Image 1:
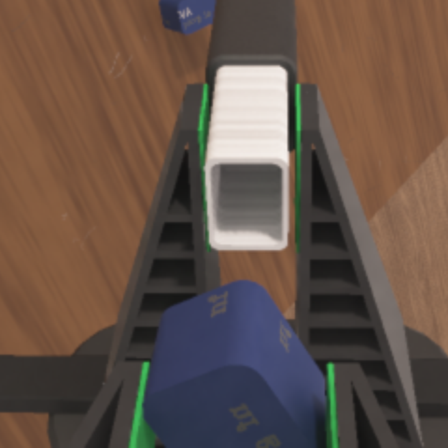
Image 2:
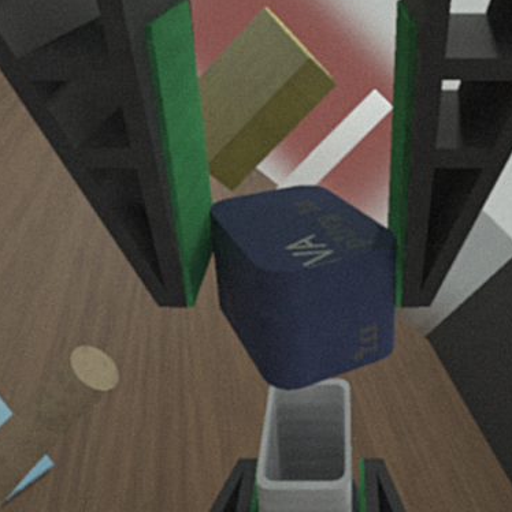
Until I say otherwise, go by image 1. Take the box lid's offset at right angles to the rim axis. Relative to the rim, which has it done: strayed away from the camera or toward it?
away

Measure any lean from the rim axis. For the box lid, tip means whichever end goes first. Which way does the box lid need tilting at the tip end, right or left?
Left

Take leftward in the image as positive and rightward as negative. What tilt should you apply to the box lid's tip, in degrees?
1.6°

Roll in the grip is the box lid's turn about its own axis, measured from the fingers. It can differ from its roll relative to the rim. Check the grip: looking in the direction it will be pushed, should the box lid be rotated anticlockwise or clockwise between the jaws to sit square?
It should be rotated clockwise between the jaws.

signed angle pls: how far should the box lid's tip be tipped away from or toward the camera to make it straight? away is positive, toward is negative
-7.0°

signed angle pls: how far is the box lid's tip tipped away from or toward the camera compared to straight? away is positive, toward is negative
+7.0°

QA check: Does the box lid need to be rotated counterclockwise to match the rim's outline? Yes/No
No

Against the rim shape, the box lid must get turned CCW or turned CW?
CW

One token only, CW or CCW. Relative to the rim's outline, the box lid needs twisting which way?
CW
